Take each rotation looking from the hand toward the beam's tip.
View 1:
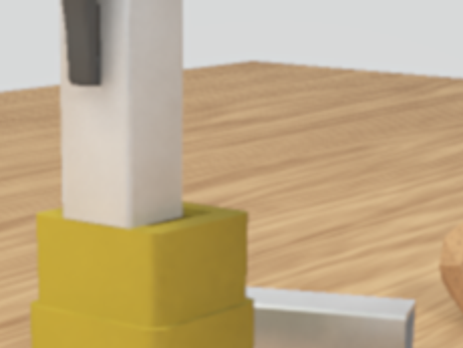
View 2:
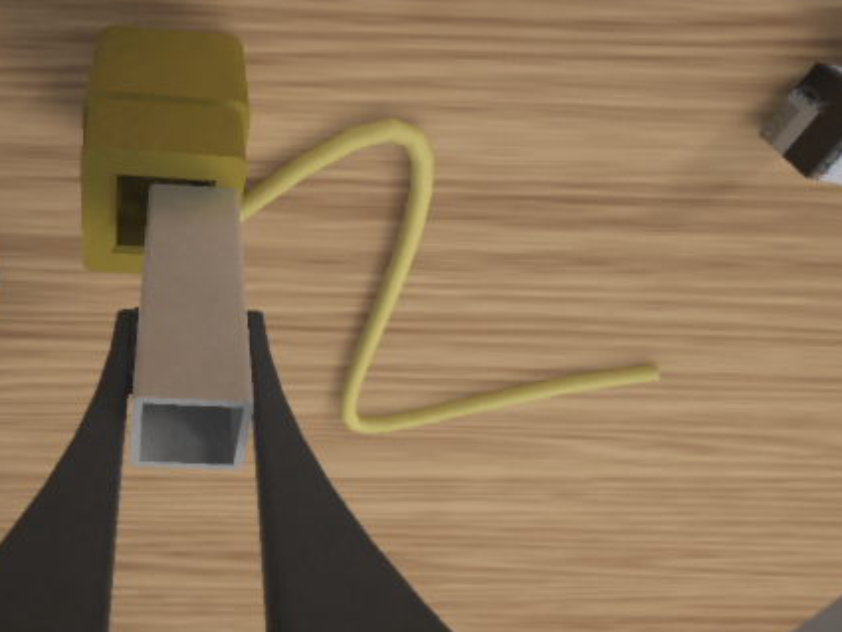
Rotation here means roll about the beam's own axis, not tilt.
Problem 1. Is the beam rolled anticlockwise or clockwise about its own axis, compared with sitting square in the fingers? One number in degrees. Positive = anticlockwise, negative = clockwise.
-4

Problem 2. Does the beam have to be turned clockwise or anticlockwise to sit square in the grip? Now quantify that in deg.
anticlockwise, 4 degrees
